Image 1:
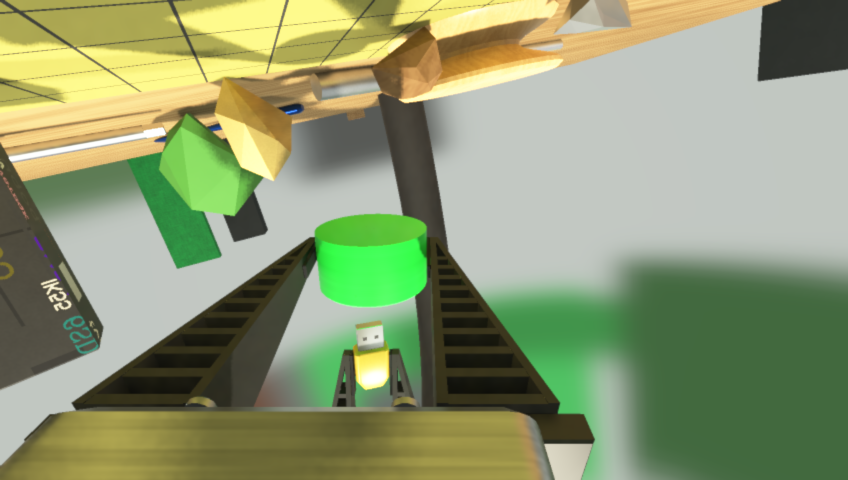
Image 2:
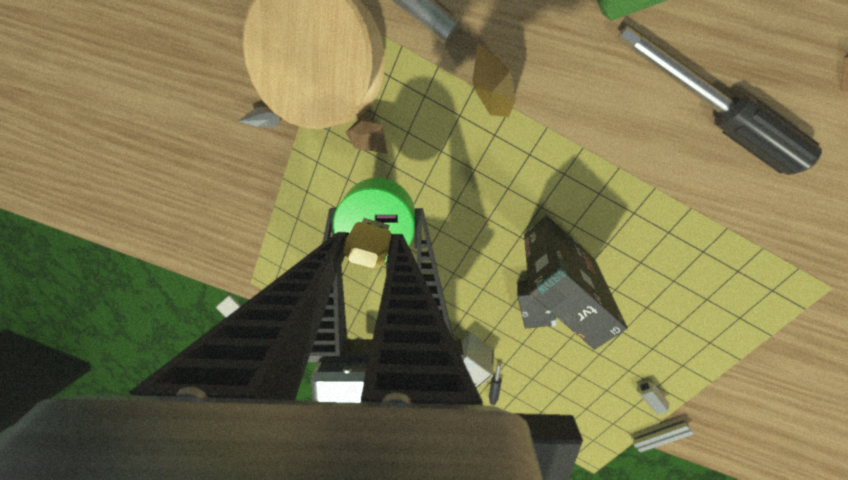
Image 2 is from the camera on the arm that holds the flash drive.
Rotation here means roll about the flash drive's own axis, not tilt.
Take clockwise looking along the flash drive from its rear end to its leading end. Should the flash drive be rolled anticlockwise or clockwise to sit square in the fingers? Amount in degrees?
Anticlockwise, 15.4°
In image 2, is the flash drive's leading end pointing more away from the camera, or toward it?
Away
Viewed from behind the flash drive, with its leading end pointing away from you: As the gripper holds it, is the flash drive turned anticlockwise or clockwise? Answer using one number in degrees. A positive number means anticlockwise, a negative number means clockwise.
-15.4
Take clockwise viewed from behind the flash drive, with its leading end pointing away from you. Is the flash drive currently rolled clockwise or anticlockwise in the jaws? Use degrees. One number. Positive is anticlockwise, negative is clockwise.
-15.4
